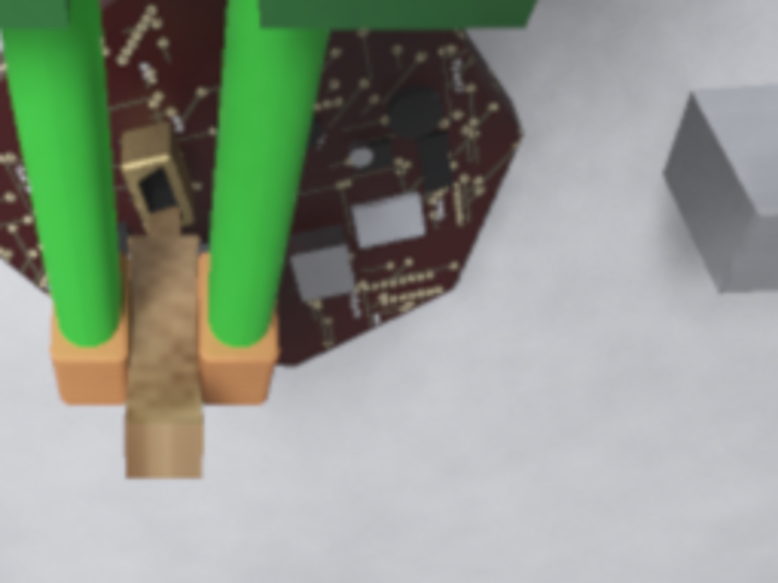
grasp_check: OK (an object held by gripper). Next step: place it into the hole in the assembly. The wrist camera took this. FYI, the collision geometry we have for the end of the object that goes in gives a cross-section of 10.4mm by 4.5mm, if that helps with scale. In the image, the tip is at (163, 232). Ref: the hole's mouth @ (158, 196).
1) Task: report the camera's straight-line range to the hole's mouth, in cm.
15.8 cm
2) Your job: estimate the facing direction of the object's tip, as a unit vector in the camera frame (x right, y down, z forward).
[0.00, -0.76, 0.65]
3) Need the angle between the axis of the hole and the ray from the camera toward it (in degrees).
40°
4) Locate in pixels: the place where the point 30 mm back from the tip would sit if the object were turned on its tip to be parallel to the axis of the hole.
(163, 392)
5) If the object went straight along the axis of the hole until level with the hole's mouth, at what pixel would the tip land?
(163, 210)
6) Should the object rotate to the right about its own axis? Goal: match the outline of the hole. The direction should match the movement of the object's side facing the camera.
no
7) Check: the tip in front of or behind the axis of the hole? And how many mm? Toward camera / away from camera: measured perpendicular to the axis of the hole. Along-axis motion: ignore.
behind, 2.6 mm
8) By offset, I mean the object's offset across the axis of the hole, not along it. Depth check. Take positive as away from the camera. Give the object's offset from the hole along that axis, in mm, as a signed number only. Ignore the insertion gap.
+2.6
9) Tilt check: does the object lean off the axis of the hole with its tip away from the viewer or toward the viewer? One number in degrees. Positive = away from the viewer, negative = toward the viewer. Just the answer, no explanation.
0
